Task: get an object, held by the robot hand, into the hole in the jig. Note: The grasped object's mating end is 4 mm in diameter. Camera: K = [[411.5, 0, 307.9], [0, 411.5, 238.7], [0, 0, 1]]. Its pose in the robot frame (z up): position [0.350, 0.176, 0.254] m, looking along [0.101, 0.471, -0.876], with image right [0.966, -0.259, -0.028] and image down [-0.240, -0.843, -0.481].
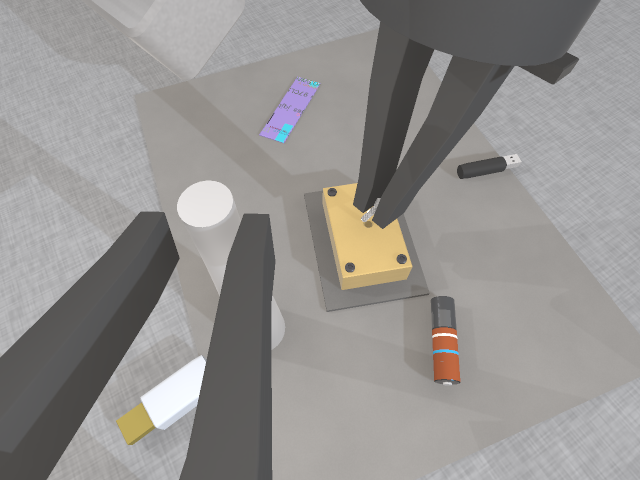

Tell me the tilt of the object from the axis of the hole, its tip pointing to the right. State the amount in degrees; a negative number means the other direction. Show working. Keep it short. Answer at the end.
Tip at (363, 219)
20 mm back along its center line: (376, 207)
If it were straight, that would be at (366, 202)
The difference has a component of 10.9 px to the right
At about 1.67 px/mm, that's 10.9 / 1.67 = 6.5 mm
Its top leans asin(6.5 / 20) = 19° that way, so its tip points to the left
So: -19
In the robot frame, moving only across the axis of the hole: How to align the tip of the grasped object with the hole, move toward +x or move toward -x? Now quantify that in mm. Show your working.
Move to the right ≈ 3.3 mm, along [0.89, -0.46, 0.00]
Move further from the camera ≈ -0.9 mm, along [0.46, 0.89, 0.00]
x: 3.3 × 0.89 + -0.9 × 0.46 = 2.5 mm
So: 2.5 mm +x
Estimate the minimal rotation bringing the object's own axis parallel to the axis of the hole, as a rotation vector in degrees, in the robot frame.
[-13, -15, 0]
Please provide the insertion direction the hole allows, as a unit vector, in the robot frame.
[0.00, 0.00, -1.00]
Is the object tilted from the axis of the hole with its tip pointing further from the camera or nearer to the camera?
further
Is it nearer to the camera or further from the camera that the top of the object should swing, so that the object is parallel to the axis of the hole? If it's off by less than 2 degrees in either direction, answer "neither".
further
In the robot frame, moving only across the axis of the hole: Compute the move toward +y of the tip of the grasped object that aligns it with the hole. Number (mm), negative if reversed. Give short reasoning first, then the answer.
Move to the right ≈ 3.3 mm, along [0.89, -0.46, 0.00]
Move further from the camera ≈ -0.9 mm, along [0.46, 0.89, 0.00]
y: 3.3 × -0.46 + -0.9 × 0.89 = -2.3 mm
So: -2.3
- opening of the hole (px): (368, 223)
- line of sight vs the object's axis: 32 degrees
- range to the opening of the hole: 27.1 cm
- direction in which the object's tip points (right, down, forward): [-0.27, 0.32, 0.91]
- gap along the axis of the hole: 2.5 mm
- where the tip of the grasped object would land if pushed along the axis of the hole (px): (363, 221)
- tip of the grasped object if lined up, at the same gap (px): (368, 221)
